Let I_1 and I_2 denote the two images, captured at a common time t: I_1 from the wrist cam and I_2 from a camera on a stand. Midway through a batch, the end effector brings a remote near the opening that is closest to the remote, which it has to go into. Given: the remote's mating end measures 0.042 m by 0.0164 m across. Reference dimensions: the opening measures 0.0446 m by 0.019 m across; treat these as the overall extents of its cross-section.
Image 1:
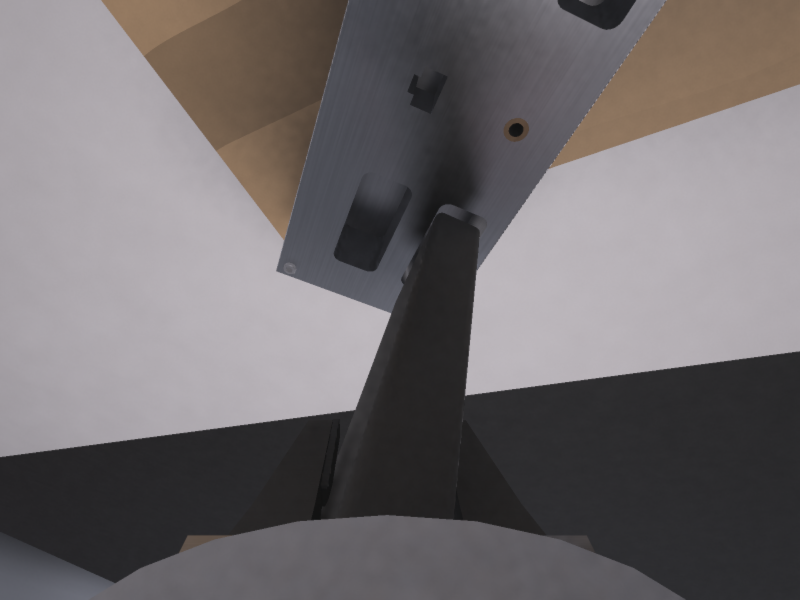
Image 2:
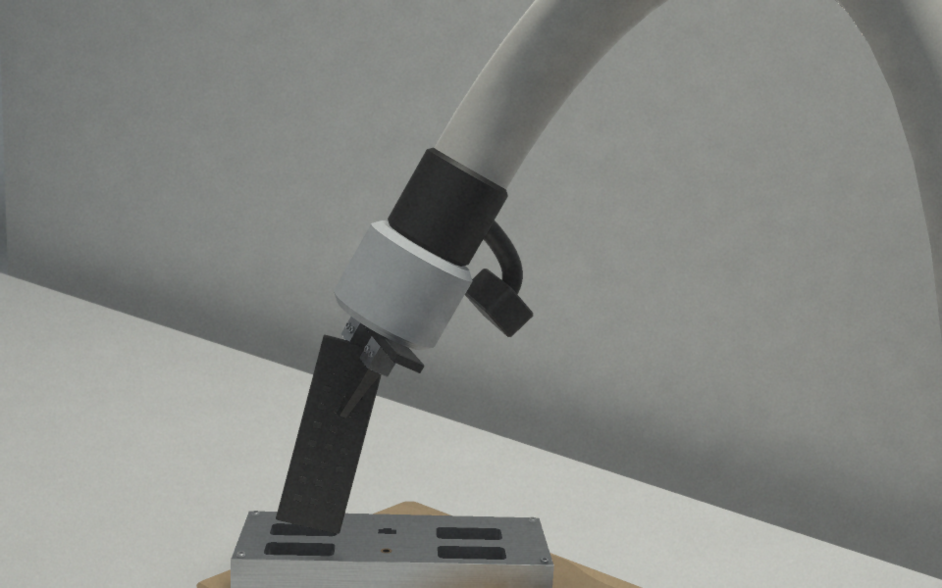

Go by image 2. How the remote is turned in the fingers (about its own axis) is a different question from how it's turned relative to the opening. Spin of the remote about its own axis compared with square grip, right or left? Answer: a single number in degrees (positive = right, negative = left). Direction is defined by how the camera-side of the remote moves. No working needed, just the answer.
-21
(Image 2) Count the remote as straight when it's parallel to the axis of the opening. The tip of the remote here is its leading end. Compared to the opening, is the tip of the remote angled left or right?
Left.
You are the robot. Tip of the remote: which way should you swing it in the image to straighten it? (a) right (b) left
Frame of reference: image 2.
a
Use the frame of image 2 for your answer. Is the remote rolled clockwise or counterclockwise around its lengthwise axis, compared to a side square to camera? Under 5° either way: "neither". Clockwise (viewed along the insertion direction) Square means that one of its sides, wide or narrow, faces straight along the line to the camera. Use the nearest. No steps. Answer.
neither
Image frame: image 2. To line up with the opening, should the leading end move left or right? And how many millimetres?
4.9 mm left
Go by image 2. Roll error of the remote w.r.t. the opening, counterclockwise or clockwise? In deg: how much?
2° counterclockwise
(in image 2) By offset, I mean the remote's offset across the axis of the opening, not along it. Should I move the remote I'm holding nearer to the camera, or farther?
I should move it nearer.
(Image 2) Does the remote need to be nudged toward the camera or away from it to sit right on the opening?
Toward it
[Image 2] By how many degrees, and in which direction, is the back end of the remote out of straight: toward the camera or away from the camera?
7°, away from the camera
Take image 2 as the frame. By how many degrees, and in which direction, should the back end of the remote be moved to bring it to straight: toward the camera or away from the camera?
7°, toward the camera
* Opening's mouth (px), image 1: (441, 254)
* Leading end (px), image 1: (435, 270)
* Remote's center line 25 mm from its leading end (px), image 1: (426, 304)
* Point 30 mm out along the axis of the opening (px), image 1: (435, 308)
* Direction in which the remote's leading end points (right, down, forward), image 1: [0.20, -0.49, 0.85]
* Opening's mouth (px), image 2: (299, 548)
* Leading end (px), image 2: (308, 523)
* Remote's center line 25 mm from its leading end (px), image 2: (317, 486)
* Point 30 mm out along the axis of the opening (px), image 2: (300, 505)
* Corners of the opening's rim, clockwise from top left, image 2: (266, 541), (335, 543), (333, 556), (262, 554)
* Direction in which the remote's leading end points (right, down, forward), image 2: [-0.26, 0.97, 0.03]
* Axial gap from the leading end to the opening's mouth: 16.1 mm
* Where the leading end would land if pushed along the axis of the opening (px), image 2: (307, 546)
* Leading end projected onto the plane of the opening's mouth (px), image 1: (438, 242)
